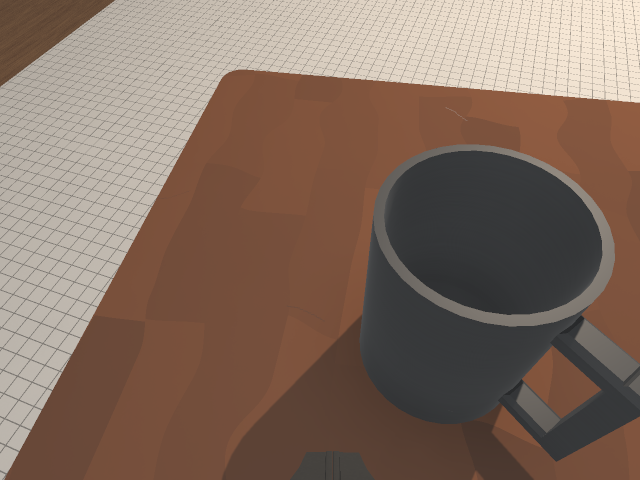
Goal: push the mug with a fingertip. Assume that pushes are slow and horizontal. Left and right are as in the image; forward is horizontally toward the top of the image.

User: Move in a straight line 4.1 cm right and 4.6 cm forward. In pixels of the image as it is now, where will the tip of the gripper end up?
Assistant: (446, 330)

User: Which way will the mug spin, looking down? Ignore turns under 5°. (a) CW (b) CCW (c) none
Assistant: c

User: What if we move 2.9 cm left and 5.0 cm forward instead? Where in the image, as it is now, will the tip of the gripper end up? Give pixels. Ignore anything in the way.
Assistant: (252, 321)

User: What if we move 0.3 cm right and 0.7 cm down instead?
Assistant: (341, 475)

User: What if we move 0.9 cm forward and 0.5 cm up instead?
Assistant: (332, 437)
